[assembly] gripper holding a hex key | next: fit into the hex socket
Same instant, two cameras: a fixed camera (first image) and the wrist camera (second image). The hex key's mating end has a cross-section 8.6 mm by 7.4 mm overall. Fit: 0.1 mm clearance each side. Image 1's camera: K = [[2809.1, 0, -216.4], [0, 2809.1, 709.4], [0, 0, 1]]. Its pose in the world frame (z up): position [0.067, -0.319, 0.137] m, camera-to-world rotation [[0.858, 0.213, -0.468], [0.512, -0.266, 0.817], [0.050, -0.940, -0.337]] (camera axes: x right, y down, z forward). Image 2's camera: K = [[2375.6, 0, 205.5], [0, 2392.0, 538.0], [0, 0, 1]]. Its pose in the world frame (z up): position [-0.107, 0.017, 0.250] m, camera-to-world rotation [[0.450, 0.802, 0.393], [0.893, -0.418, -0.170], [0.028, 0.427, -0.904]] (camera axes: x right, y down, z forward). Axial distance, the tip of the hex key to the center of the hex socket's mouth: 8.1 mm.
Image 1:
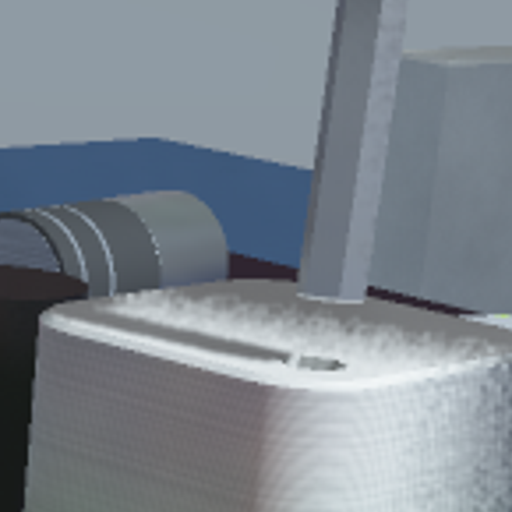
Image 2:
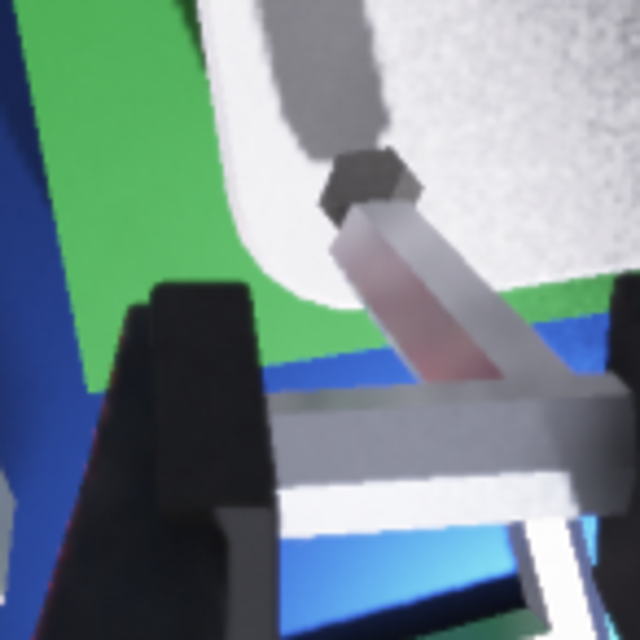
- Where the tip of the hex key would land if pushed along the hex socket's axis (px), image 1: (321, 366)
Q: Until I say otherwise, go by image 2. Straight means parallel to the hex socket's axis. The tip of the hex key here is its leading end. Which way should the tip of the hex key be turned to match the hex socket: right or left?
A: Right
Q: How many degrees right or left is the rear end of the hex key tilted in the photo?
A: 7° right.
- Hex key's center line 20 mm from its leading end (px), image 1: (353, 133)
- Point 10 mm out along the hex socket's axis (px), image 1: (322, 282)
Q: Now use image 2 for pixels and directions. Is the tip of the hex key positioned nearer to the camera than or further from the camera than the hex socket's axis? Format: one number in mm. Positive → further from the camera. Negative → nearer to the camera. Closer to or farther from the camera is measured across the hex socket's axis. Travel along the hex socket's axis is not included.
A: +1.5
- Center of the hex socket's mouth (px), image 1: (313, 363)
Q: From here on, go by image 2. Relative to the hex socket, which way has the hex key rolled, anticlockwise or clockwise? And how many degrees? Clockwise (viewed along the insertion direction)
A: 8° clockwise
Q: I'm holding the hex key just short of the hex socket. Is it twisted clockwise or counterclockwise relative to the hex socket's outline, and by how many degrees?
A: Clockwise, 8 degrees.
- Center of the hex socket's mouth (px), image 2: (370, 196)
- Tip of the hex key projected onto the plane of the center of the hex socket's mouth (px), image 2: (370, 214)
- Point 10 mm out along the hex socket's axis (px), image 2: (382, 234)
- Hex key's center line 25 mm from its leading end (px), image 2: (454, 335)
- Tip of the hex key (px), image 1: (329, 300)
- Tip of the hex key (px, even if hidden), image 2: (379, 246)
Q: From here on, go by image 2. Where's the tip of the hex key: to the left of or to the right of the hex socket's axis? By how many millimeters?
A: 0.5 mm left
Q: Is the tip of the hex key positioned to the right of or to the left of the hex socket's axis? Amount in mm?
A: 0.5 mm left
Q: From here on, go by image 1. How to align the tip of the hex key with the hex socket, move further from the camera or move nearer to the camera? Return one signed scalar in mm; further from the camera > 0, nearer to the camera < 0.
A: +1.1
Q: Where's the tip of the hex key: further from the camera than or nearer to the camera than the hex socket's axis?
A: Nearer
